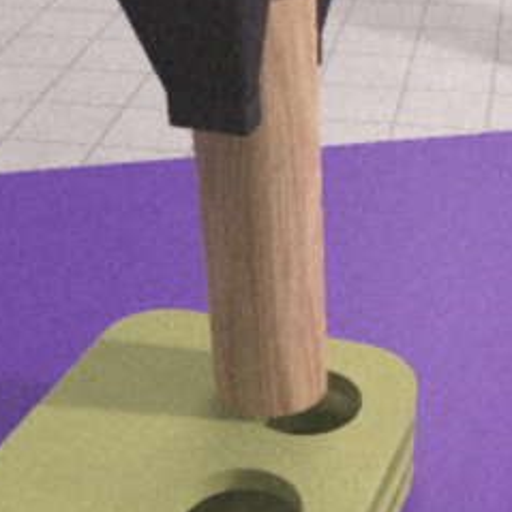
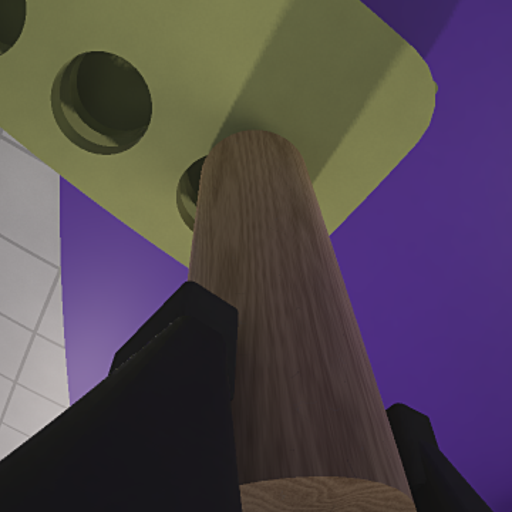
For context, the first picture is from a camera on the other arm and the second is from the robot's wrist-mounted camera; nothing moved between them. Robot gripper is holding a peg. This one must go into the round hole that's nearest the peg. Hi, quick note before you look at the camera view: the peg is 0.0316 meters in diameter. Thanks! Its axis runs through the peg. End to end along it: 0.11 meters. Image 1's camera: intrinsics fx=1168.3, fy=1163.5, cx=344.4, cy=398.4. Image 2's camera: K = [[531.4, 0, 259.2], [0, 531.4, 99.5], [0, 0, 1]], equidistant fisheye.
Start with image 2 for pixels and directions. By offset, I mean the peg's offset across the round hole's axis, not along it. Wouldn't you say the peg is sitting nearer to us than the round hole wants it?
Yes

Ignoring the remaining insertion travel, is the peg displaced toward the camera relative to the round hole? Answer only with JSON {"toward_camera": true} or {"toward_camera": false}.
{"toward_camera": true}

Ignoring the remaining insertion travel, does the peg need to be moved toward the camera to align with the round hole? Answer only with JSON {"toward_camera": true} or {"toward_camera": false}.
{"toward_camera": false}

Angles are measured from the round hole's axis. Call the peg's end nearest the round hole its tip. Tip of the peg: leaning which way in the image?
Left

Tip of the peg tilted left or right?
Left

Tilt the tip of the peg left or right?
Right

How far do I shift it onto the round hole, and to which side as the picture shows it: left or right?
7 mm to the left

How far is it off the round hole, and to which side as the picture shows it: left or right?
7 mm to the right
